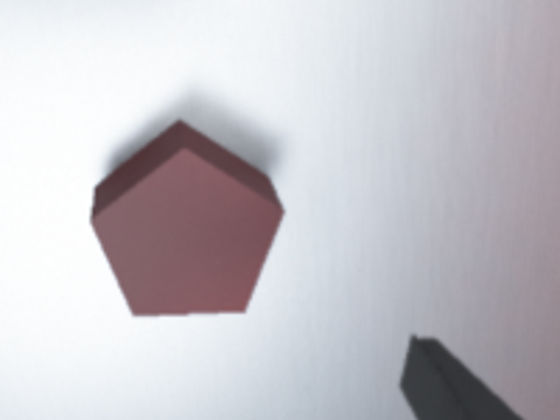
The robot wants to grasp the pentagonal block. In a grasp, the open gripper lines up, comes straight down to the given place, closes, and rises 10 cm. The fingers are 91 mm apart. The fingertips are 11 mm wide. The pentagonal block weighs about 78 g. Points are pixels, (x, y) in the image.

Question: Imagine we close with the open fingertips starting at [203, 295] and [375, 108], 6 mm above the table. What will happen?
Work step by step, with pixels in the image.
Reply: Way in: clear.
The fingers overlap it by 26 mm from their tips.
They only catch its edge, so the first finger pushes it aside.
Answer: A finger catches its edge, and pushes it aside.
